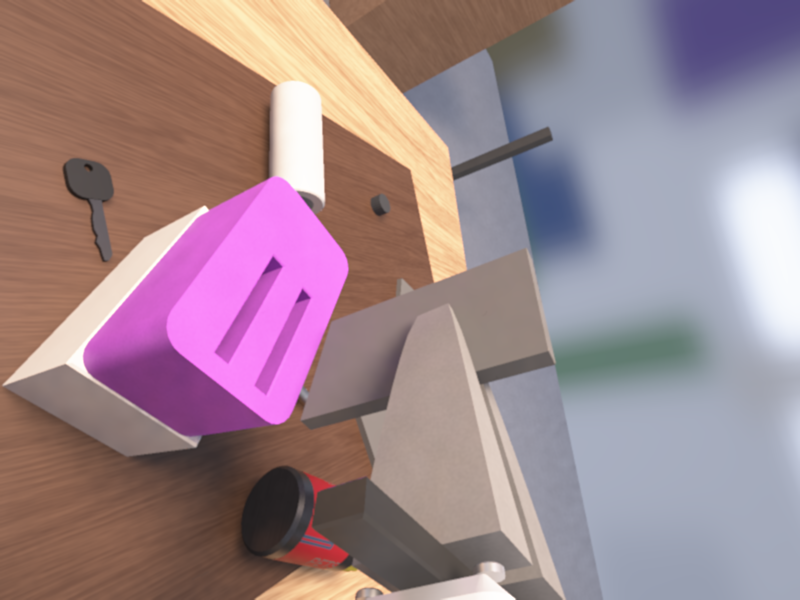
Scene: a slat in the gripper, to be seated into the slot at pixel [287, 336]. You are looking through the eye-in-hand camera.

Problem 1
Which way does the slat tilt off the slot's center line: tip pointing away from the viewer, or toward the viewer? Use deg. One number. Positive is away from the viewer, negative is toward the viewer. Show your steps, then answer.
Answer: If it were straight, the slat would be seen about 50° from end-on
It's seen about 55° from end-on
Its back end leans 55 - 50 = 5° away from the viewer, so its tip points toward the viewer
Final answer: -5
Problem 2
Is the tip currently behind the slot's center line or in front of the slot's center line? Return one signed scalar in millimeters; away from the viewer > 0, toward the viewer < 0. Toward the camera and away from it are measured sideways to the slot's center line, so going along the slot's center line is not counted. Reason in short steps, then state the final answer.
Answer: Tip at (321, 370), slot at (287, 336)
Gap along the axis ≈ 9.7 mm
Pushed straight in, it lands at (302, 374)
Its miss has a component of 6.7 px away from the viewer
Scale that way ≈ 1.84 px/mm
Offset = 6.7 / 1.84 = 3.6 mm
Final answer: +3.6
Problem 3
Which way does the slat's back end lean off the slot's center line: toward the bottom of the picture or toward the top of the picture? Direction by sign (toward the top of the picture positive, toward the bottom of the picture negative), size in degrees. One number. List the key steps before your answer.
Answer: Tip at (321, 370)
50 mm back along its center line: (442, 330)
If it were straight, that would be at (441, 344)
The difference has a component of 12.9 px toward the top of the picture
At about 3.09 px/mm, that's 12.9 / 3.09 = 4.2 mm
Its back end leans asin(4.2 / 50) = 5° that way, so its tip points toward the bottom of the picture
Final answer: +5
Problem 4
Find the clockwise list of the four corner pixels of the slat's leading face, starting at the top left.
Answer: (331, 321), (339, 330), (310, 430), (299, 420)
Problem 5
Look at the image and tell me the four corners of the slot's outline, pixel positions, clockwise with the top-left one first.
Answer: (303, 287), (312, 297), (267, 395), (255, 385)
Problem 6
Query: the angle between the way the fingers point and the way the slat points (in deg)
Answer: 84
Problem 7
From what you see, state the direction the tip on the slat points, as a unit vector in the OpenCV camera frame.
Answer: [-0.86, 0.32, 0.39]
